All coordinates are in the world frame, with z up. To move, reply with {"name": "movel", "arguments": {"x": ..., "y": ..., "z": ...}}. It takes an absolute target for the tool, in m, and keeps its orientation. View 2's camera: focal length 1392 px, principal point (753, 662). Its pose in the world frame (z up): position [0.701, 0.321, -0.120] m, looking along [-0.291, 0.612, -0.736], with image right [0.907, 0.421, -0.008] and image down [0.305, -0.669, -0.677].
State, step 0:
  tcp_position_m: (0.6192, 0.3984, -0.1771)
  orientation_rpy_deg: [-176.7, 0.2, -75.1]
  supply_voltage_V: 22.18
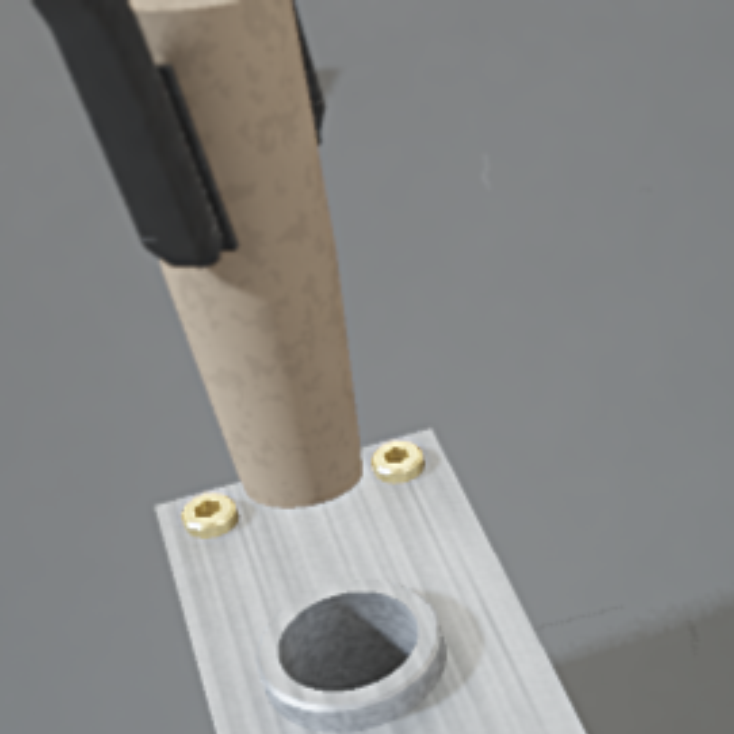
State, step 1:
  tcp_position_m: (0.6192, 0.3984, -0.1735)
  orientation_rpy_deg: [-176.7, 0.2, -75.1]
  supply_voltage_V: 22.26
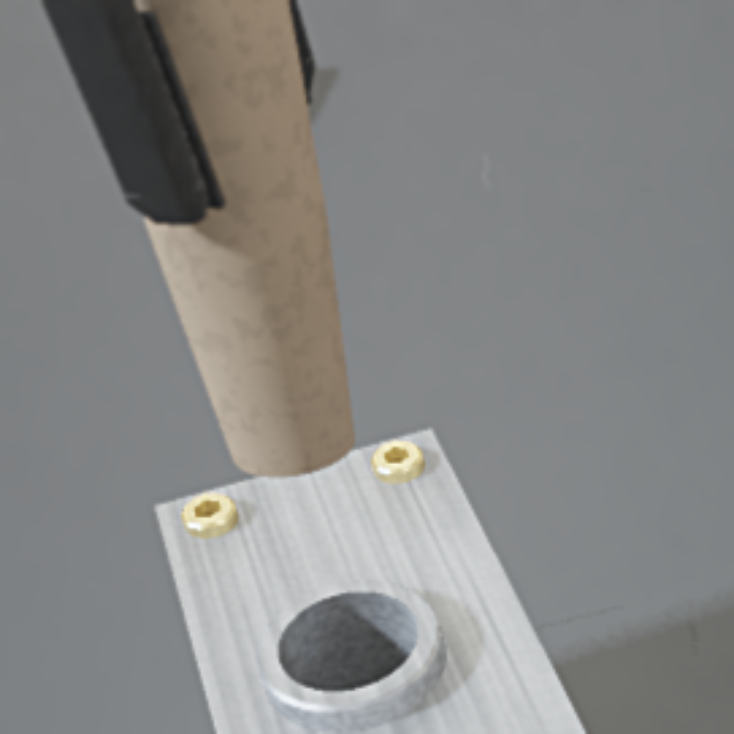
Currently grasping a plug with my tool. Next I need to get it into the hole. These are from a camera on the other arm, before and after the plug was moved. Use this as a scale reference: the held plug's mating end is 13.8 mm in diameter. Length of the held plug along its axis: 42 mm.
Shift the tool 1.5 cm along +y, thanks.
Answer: {"name": "movel", "arguments": {"x": 0.6192, "y": 0.4134, "z": -0.1735}}
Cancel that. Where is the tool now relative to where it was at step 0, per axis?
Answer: (0.0000, 0.0000, 0.0036)
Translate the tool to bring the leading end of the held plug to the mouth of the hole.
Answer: {"name": "movel", "arguments": {"x": 0.6207, "y": 0.3961, "z": -0.1961}}
